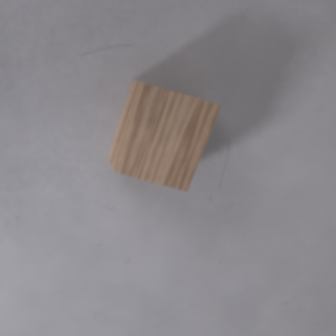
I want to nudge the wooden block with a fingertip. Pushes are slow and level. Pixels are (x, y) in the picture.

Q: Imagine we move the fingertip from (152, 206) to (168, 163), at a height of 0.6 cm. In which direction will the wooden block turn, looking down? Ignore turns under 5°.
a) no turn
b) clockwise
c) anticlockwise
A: c
